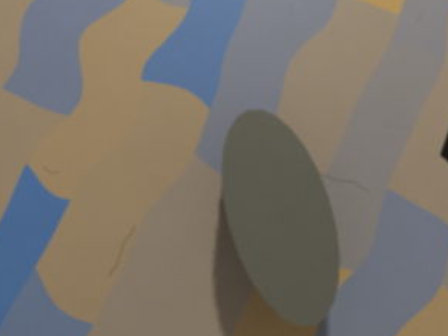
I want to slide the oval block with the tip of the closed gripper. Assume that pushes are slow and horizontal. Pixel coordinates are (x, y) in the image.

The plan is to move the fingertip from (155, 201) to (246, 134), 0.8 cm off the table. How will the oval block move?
It slides, and turns clockwise by about 25° (seen from above).
